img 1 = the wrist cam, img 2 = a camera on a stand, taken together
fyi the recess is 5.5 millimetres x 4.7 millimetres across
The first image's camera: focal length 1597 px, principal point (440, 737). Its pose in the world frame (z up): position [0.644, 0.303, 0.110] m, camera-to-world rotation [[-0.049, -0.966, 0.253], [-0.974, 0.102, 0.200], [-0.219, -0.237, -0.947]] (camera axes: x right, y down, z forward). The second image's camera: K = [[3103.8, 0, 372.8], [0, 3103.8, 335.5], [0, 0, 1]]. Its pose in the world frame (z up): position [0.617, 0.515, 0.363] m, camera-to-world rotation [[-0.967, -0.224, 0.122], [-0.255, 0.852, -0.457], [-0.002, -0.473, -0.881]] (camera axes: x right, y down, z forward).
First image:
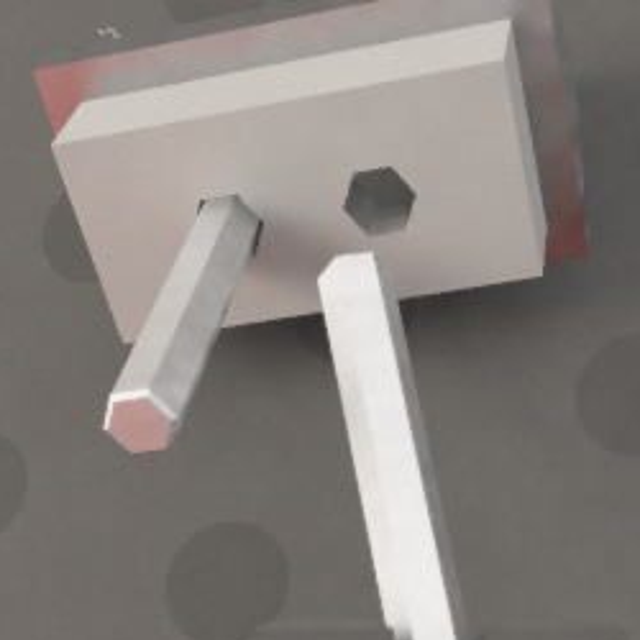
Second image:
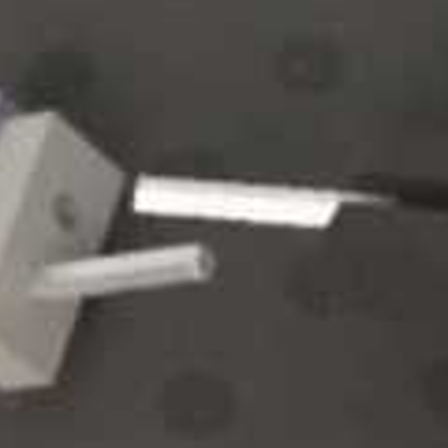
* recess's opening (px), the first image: (379, 202)
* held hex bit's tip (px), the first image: (353, 270)
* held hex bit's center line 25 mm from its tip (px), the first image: (427, 625)
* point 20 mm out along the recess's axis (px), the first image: (342, 333)
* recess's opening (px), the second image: (67, 211)
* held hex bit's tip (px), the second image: (137, 195)
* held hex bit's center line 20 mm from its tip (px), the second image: (292, 207)
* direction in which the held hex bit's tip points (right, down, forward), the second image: [-0.99, -0.08, 0.07]
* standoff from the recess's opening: 13.1 mm
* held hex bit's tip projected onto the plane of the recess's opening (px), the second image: (63, 207)
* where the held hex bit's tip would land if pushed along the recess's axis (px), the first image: (376, 189)
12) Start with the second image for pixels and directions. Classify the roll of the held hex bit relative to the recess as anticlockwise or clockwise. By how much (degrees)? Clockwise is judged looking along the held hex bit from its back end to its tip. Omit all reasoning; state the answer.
clockwise, 13°
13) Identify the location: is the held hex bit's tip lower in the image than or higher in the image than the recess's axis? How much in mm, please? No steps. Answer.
higher, 0.6 mm
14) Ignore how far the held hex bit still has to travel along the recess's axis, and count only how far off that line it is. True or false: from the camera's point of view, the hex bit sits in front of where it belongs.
True
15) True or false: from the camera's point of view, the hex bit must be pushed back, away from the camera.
True
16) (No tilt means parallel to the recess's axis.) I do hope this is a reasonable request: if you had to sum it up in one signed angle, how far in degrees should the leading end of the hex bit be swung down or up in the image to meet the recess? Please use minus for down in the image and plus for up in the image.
-13°
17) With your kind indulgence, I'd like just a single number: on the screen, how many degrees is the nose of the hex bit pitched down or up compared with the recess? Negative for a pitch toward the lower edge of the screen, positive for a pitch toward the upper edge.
+13°
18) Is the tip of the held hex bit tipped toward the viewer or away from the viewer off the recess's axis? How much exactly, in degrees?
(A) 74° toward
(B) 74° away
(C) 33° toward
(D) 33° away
C
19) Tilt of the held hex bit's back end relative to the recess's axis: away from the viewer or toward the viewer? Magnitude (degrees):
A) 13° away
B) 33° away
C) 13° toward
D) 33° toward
B
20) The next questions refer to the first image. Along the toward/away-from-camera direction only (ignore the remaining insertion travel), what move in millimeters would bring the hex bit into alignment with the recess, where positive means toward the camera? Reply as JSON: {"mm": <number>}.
{"mm": -0.8}
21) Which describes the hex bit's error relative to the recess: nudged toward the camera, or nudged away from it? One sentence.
It's nudged toward the camera.
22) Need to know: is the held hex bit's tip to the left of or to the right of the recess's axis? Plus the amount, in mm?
left, 0.4 mm
